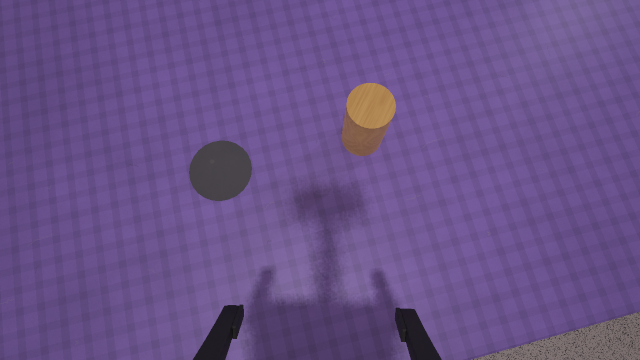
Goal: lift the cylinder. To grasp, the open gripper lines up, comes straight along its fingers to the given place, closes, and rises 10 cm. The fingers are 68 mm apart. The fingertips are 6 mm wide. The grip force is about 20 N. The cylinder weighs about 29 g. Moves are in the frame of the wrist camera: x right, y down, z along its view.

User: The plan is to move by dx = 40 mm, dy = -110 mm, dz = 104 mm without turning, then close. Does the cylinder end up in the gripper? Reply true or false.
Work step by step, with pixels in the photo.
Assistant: Open fingertips: (328, 108) and (422, 110)
Their height above the table: 33 mm
Way in: clear.
The fingers overlap it by 32 mm from their tips.
Width at the pads: 31 mm
Once gripped, the pads press on it head-on.
Weight: about 29 g
Center of mass: (365, 122)
The pads can hold that.
Answer: true

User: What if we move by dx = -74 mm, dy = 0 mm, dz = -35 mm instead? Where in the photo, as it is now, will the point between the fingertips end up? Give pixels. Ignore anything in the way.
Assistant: (112, 345)

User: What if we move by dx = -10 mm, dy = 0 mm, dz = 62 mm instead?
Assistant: (302, 276)
